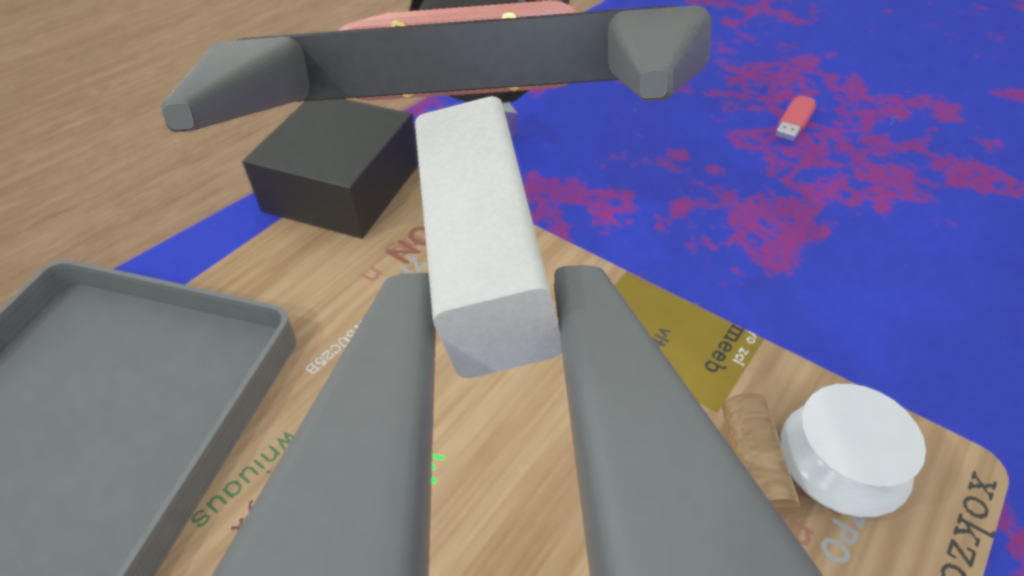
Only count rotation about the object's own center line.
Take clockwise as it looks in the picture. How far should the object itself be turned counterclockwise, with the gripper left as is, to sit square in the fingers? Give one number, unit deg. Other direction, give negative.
-10
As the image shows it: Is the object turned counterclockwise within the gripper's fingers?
yes
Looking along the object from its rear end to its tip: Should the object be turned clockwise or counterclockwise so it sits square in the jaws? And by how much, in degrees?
10 degrees clockwise
